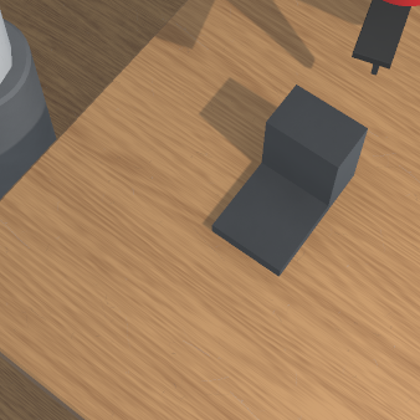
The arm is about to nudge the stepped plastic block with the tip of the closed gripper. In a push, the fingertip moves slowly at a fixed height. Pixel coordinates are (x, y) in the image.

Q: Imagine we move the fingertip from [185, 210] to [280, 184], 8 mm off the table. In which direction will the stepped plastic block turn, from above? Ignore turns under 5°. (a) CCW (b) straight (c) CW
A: a
